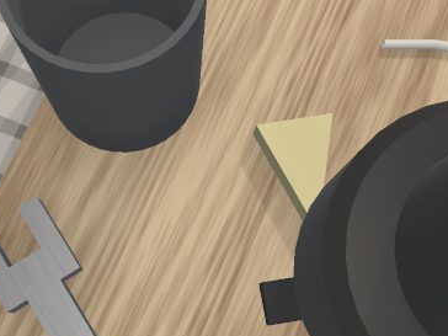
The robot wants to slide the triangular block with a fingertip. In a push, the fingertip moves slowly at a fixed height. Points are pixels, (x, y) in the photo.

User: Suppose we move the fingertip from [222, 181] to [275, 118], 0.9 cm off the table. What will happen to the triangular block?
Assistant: It slides, and turns clockwise by about 35° (seen from above).
